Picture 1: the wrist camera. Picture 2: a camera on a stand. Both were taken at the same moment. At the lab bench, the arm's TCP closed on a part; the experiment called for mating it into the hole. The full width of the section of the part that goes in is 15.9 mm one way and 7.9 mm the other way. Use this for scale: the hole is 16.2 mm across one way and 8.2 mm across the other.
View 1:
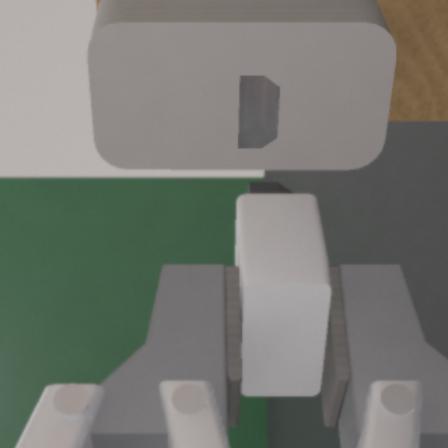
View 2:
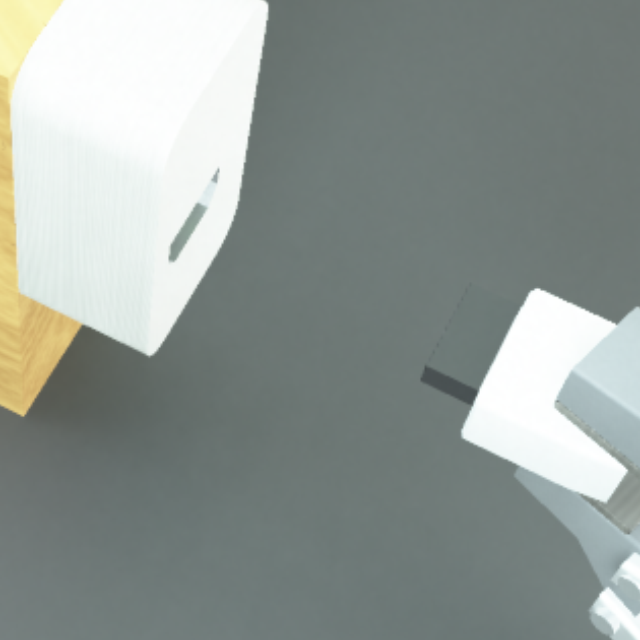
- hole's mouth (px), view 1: (258, 113)
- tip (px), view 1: (270, 222)
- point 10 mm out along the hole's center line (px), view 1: (261, 135)
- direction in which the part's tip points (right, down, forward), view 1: [0.00, -0.62, 0.79]
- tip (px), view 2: (442, 336)
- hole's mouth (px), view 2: (193, 219)
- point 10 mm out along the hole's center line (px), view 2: (252, 247)
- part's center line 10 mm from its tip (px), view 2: (505, 365)
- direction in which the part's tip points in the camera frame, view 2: [-0.88, -0.44, 0.17]
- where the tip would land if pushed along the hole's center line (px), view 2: (193, 219)
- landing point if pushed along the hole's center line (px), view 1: (258, 113)
